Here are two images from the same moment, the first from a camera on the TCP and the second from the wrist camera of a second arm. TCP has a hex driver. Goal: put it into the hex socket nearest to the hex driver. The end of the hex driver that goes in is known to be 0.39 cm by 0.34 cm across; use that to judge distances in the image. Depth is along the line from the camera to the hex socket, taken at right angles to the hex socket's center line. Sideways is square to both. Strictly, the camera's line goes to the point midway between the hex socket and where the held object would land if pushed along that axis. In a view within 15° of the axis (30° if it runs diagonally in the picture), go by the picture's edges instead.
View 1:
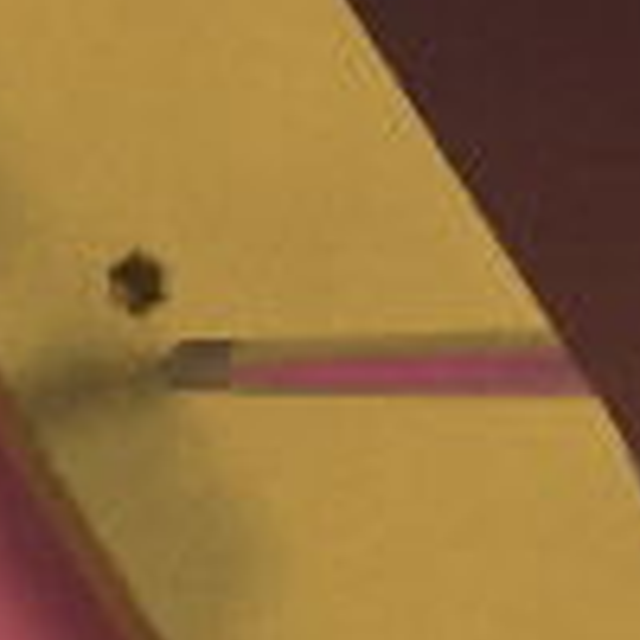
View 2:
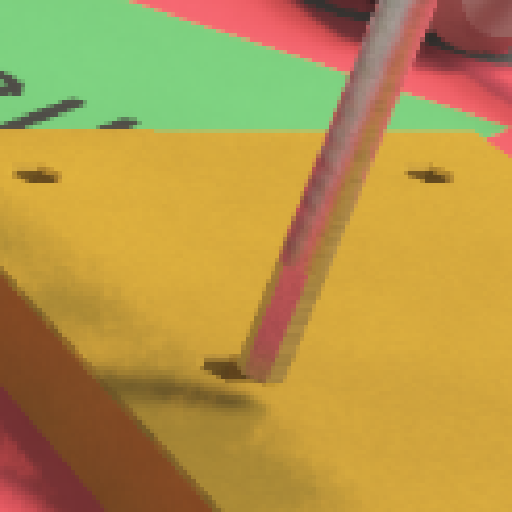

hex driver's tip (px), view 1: (182, 368)
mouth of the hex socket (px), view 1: (137, 285)
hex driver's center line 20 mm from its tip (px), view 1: (336, 366)
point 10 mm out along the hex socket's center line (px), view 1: (191, 282)
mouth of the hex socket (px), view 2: (228, 366)
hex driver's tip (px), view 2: (259, 375)
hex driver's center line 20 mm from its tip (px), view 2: (349, 147)
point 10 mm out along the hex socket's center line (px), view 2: (256, 255)
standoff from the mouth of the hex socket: 2.4 mm
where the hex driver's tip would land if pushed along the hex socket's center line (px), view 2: (252, 402)
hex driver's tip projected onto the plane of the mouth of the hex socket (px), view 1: (170, 367)
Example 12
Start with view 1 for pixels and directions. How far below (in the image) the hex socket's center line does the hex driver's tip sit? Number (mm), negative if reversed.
+5.8
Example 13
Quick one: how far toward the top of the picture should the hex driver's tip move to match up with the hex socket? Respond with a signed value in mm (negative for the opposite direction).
+5.8
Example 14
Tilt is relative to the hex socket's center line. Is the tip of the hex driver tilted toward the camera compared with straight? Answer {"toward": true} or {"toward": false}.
{"toward": true}
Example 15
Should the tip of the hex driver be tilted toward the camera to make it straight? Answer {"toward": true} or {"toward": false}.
{"toward": false}
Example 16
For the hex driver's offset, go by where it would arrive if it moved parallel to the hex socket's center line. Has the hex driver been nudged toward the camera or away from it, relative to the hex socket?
Away from it
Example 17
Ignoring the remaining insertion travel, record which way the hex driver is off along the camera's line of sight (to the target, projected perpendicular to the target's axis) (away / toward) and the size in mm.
Away, 2.5 mm
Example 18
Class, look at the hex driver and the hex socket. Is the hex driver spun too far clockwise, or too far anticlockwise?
anticlockwise
